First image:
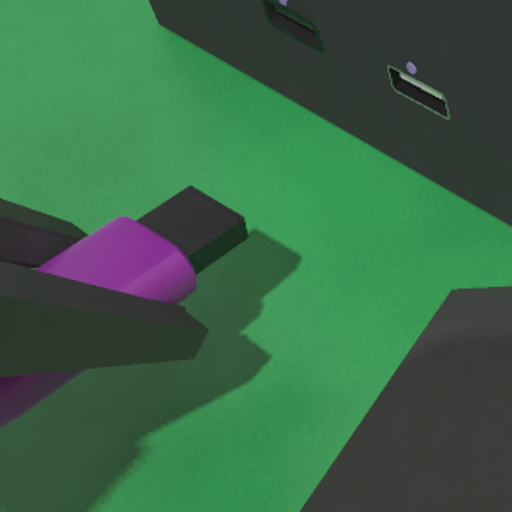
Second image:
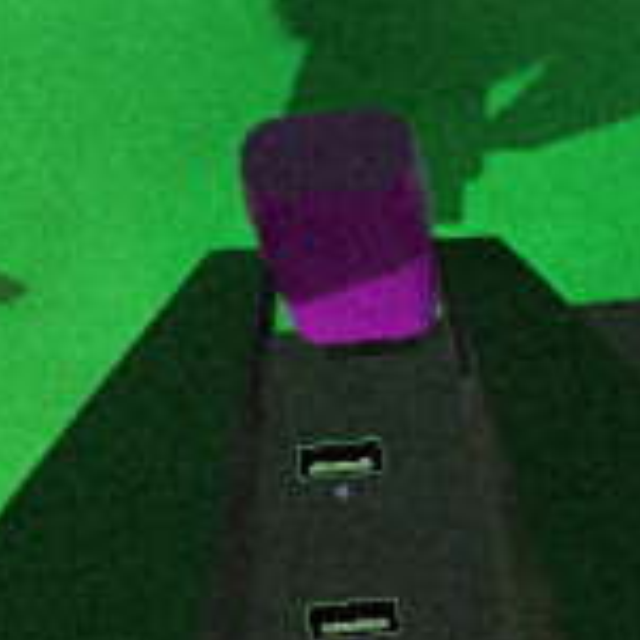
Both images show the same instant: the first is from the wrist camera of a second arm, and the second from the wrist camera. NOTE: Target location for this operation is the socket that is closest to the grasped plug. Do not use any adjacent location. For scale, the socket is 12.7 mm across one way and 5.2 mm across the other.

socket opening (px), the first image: (418, 92)
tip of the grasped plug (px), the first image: (220, 211)
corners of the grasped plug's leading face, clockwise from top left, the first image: (190, 183), (245, 216), (249, 238), (195, 205)
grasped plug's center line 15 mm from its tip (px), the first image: (143, 263)
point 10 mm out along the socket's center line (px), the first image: (376, 127)
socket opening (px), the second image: (339, 459)
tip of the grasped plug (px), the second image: (372, 339)
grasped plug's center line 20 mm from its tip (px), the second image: (357, 279)
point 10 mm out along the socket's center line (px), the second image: (334, 432)
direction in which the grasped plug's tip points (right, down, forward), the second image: [0.03, 0.37, 0.93]
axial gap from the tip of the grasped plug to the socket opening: 37.3 mm
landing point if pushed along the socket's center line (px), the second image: (385, 455)
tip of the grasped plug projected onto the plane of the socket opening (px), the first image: (388, 75)
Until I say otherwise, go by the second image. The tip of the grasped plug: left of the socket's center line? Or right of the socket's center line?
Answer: right
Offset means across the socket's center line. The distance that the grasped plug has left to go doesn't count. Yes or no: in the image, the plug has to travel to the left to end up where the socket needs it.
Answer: Yes
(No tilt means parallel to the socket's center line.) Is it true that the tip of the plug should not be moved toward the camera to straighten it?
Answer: No
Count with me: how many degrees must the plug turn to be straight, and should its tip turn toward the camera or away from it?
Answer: 9 degrees, toward the camera.
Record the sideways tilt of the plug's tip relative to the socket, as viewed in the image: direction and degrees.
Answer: Right, 3°
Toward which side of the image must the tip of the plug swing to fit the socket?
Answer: Left
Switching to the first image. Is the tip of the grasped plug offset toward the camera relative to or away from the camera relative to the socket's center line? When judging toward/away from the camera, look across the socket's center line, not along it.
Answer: away
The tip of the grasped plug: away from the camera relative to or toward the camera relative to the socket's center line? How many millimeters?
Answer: 4.8 mm away
